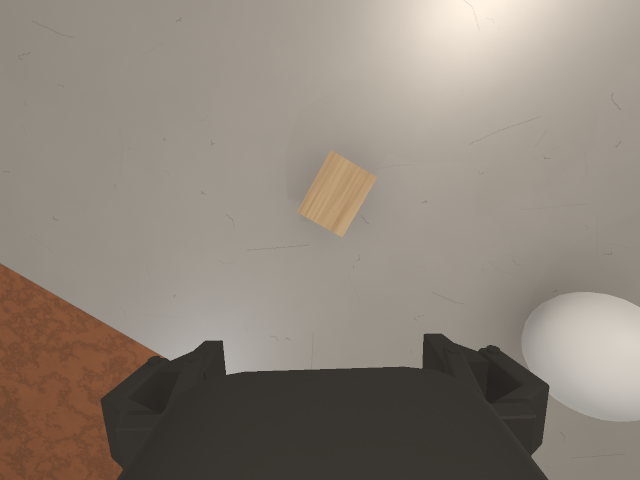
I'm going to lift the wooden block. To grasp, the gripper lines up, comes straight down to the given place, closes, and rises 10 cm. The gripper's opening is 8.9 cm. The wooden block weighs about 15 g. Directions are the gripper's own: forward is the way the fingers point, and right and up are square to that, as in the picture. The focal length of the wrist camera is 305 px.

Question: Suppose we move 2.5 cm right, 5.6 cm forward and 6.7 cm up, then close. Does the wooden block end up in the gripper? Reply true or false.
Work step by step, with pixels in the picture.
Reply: Open fingertips: (285, 201) and (437, 196)
Their height above the table: 1.5 cm
Way in: clear.
The fingers overlap it by 0.5 cm from their tips.
Width at the pads: 3.6 cm
Once gripped, the pads press on it head-on.
Weight: about 15 g
Center of mass: (335, 194), 0.4 cm horizontally from the middle of where it's gripped
The pads can hold that.
Answer: true

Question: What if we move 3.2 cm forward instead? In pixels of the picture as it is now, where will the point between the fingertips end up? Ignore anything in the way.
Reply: (322, 325)

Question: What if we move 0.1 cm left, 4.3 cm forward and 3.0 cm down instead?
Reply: (321, 361)

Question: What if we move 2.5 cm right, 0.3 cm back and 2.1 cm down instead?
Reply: (379, 402)
